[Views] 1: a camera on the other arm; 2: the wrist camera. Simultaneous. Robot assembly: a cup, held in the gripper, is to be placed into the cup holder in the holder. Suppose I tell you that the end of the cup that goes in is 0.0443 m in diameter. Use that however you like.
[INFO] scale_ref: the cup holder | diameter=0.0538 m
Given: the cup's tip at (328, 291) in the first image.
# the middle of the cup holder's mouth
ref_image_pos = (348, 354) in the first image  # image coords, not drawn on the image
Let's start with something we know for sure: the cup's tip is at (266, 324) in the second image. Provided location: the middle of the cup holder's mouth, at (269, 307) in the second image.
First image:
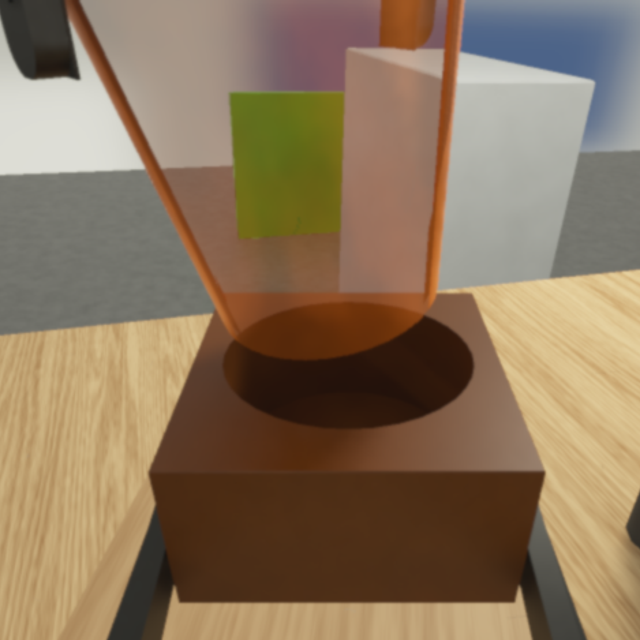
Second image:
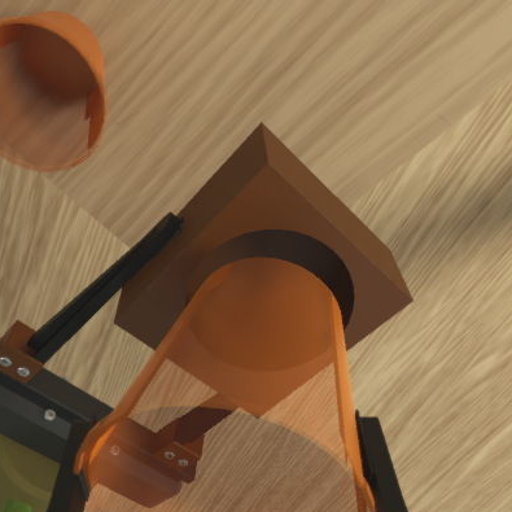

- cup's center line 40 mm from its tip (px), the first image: (288, 80)
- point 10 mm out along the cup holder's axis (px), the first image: (348, 312)
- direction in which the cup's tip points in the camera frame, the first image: [0.14, 0.73, 0.67]
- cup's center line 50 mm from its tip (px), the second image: (235, 448)
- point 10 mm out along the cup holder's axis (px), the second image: (271, 325)
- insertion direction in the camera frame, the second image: [-0.02, -0.65, 0.76]
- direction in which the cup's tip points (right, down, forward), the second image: [0.19, -0.65, 0.74]
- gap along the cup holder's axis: 14.3 mm
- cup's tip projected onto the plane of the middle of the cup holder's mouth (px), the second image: (263, 297)
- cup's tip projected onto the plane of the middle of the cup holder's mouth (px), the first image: (329, 352)
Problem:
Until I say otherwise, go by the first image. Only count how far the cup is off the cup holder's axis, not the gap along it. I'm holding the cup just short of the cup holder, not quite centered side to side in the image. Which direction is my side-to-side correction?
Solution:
Rightward.
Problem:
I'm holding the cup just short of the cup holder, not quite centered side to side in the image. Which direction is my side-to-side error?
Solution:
Leftward.
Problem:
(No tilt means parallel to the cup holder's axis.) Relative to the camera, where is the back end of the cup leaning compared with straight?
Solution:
Toward the camera
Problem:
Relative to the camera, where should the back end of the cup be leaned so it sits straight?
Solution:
Away from the camera
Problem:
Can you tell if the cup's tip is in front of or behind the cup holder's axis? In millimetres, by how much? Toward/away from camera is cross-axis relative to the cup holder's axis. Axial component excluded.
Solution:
behind, 1.3 mm
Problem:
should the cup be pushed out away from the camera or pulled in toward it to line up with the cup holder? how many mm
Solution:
pulled in toward the camera, 1.3 mm
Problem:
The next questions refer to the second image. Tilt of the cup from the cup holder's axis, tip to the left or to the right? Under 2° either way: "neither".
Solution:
right
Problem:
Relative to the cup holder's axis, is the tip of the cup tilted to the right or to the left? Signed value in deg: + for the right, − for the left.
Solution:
12
